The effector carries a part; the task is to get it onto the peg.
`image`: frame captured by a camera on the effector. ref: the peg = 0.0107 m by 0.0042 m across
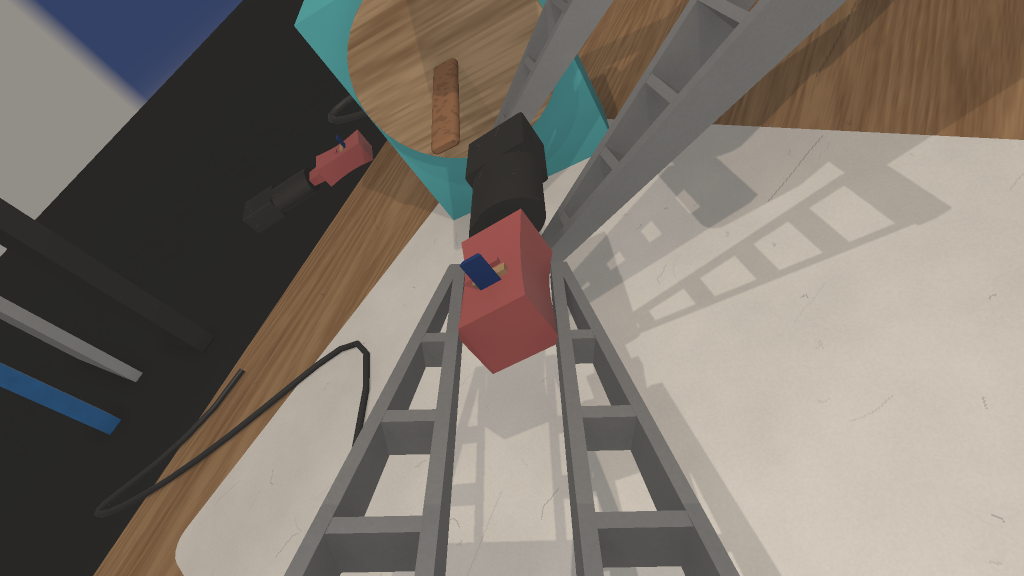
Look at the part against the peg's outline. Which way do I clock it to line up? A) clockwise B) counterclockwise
A

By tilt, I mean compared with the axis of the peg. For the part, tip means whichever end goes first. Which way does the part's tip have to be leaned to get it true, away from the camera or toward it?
Toward

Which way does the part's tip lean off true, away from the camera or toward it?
Away

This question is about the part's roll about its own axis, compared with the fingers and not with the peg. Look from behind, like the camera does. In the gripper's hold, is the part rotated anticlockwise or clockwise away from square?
It's rotated anticlockwise by 32 degrees.

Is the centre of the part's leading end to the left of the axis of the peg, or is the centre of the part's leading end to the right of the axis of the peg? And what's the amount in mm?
20.1 mm right

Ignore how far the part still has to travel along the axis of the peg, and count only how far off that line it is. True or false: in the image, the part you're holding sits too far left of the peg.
False

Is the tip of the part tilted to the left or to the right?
The tip is tilted to the right.

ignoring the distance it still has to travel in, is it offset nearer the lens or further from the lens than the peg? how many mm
nearer the lens, 0.8 mm

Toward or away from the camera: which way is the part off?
Toward the camera
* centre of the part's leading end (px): (506, 145)
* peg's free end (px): (445, 146)
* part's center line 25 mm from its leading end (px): (506, 181)
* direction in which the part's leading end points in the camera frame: [-0.01, -0.61, 0.79]
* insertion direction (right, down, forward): [-0.07, -0.74, 0.67]
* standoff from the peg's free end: 2.1 mm
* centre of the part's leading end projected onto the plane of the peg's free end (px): (505, 141)
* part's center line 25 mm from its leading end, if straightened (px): (511, 193)
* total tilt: 10°
